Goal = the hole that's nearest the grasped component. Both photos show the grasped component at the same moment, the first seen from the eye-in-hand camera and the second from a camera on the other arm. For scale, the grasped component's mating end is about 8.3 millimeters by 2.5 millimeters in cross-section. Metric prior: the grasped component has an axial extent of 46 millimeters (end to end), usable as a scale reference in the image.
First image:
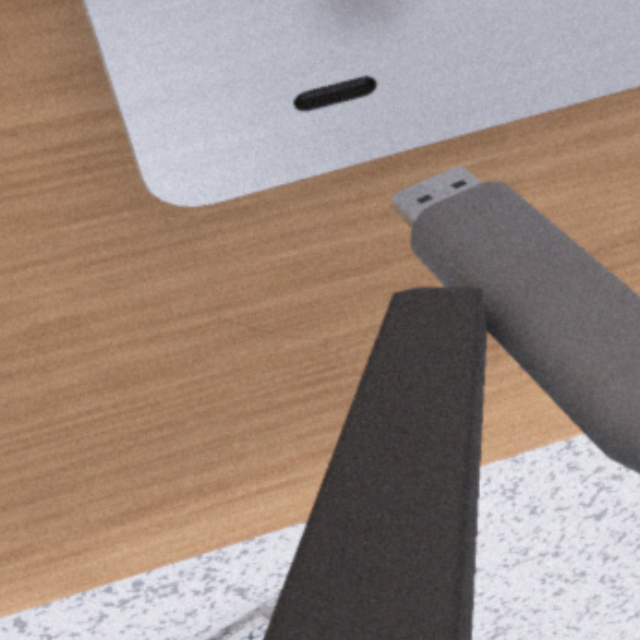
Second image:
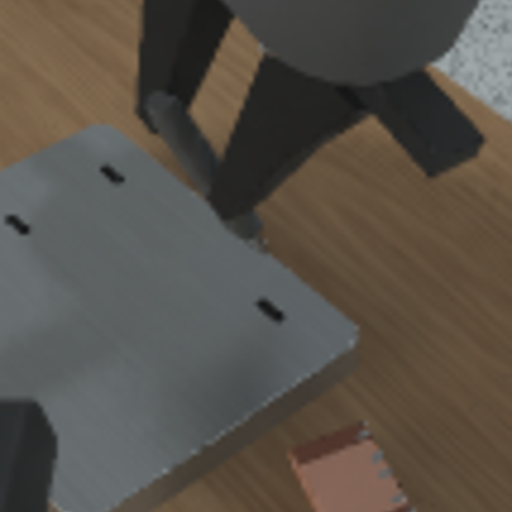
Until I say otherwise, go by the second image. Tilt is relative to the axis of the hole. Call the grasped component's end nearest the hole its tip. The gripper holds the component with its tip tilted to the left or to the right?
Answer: The tip is tilted to the right.

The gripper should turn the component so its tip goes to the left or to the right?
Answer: So the tip goes to the left.

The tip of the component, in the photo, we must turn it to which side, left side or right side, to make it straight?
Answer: left

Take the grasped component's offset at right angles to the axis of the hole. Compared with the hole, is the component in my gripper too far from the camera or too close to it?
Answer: It's too far from the camera.

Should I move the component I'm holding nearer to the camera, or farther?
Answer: I should move it nearer.

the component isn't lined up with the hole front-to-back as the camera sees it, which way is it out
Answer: back, away from the camera

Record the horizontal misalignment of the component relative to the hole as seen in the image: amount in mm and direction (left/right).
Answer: 0.8 mm left

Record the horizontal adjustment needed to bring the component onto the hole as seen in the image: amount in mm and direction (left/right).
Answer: 0.8 mm right

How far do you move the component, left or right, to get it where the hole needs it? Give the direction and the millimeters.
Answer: 0.8 mm right
